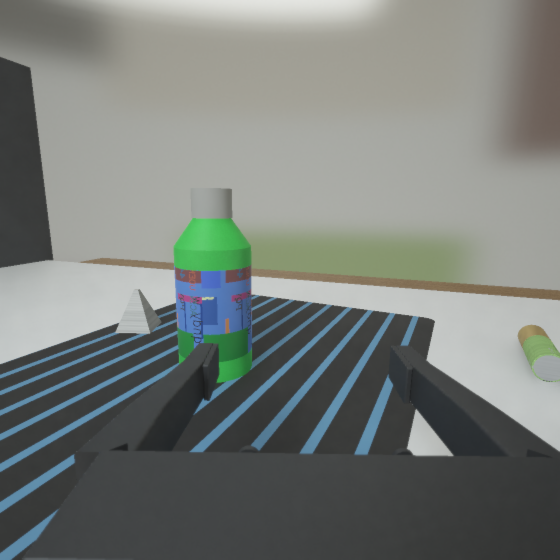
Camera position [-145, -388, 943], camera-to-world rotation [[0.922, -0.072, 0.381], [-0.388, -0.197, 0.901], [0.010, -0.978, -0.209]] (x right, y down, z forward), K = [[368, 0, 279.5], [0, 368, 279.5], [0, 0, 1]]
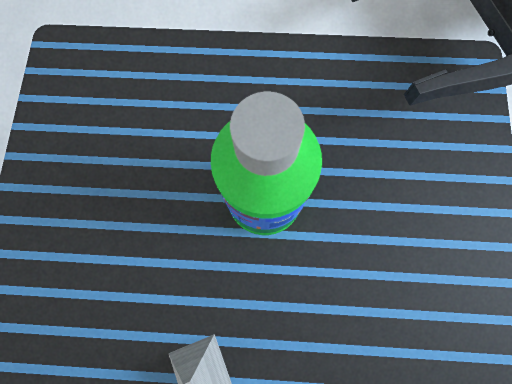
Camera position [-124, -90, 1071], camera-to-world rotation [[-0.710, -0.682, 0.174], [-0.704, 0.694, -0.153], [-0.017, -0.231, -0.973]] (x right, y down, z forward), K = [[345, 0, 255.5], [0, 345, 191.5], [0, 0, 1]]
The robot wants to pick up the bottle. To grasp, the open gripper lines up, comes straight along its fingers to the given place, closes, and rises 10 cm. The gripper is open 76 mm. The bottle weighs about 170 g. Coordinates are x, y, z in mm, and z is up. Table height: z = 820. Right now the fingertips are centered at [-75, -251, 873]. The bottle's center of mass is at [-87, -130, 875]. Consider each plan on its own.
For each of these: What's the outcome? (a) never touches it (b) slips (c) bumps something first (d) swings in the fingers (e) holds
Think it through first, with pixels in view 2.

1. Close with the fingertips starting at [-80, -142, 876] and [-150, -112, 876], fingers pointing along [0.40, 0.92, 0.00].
Open fingertips: [270, 156] and [323, 279]
Their height above the table: 56 mm
Way in: a finger hits the bottle at [294, 150].
Answer: c

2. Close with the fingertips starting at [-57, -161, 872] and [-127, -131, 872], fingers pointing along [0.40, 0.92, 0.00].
Open fingertips: [265, 113] and [315, 225]
Their height above the table: 52 mm
Way in: clear.
The fingers overlap it by 10 mm from their tips.
They meet a corner or a slope.
That's too steep for friction to hold.
Answer: b

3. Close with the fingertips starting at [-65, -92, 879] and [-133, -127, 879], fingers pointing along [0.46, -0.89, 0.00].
Open fingertips: [191, 196] and [320, 235]
Their height above the table: 59 mm
Way in: clear.
The fingers overlap it by 4 mm from their tips.
They meet a corner or a slope.
That's too steep for friction to hold.
Answer: b

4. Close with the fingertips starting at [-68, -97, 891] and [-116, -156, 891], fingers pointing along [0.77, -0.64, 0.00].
Open fingertips: [196, 189] and [336, 175]
Their height above the table: 71 mm
Way in: clear.
The fingers overlap it by 21 mm from their tips.
Width at the pads: 51 mm
Once gripped, the pads press on it about 15° from head-on.
Weight: about 170 g
Center of mass: [265, 179]
The pads can hold that.
Answer: e

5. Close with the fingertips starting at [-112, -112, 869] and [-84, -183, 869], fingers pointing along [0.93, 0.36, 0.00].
Open fingertips: [273, 231] and [320, 120]
Their height above the table: 49 mm
Way in: clear.
The fingers overlap it by 11 mm from their tips.
They meet a corner or a slope.
That's too steep for friction to hold.
Answer: b
